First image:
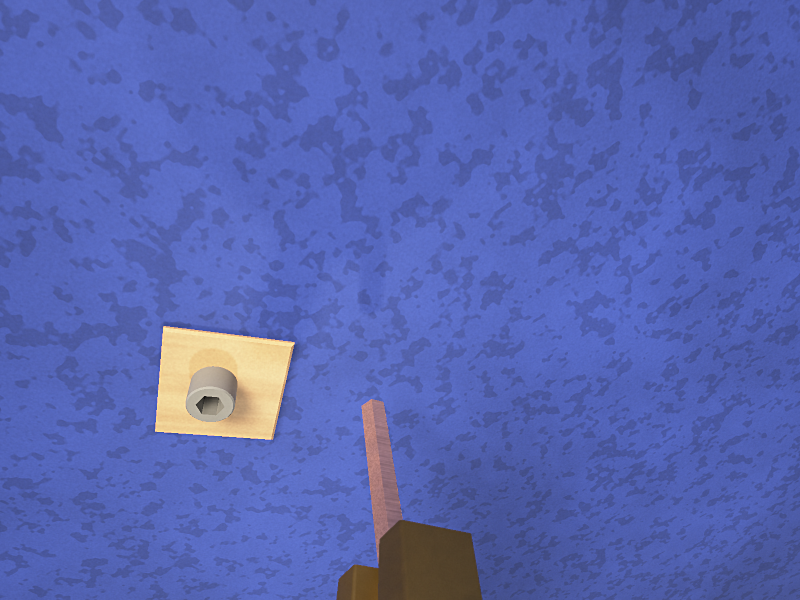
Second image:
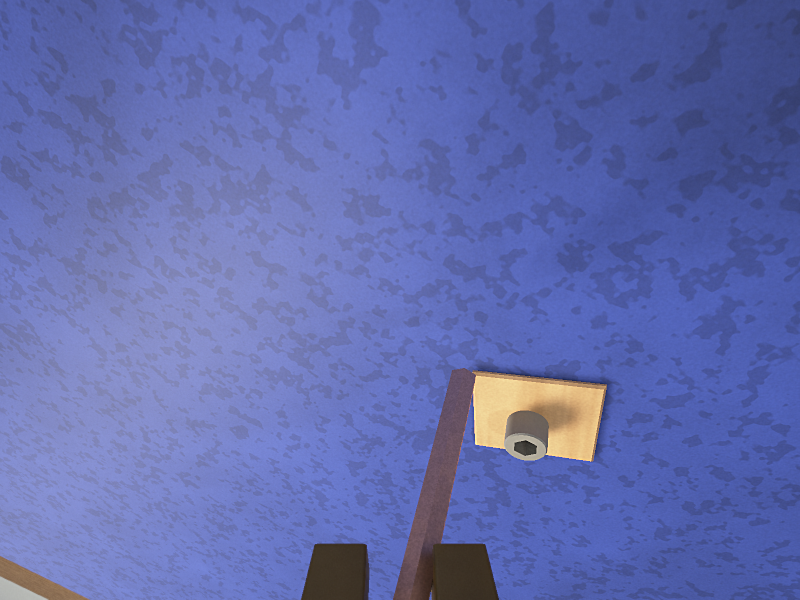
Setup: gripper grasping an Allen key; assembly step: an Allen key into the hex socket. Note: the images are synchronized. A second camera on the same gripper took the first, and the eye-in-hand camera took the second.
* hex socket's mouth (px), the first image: (210, 405)
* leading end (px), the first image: (373, 407)
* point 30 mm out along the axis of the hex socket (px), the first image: (191, 505)
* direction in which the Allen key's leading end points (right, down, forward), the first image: [-0.13, -0.50, 0.86]
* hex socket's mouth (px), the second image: (525, 448)
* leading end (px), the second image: (463, 375)
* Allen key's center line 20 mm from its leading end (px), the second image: (446, 450)
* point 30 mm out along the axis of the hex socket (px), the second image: (515, 551)
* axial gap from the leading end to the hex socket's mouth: 11.2 mm
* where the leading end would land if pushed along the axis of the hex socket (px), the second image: (471, 343)
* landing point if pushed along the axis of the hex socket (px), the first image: (367, 378)
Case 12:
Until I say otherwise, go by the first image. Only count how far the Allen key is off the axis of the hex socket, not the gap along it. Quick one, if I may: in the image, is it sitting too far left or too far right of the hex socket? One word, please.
right
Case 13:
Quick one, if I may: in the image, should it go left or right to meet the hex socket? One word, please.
left
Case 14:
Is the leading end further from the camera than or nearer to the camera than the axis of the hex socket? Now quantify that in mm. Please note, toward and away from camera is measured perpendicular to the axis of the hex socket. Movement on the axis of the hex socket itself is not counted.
7.4 mm nearer
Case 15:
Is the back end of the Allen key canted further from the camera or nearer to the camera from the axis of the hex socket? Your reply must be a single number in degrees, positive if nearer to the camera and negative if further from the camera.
1
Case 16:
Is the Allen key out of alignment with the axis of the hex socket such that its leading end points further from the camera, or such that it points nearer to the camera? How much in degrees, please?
1 degree further
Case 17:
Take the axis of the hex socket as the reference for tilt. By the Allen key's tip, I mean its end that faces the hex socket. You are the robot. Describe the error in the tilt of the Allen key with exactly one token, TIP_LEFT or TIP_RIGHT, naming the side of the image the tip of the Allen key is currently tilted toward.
TIP_RIGHT
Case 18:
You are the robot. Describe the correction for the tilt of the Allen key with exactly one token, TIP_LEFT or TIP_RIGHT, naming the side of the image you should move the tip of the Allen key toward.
TIP_LEFT
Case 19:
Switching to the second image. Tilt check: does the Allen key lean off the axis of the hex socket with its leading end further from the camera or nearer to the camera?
nearer
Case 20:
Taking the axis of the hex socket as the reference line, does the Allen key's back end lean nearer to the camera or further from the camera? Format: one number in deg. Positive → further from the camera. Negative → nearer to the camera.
3
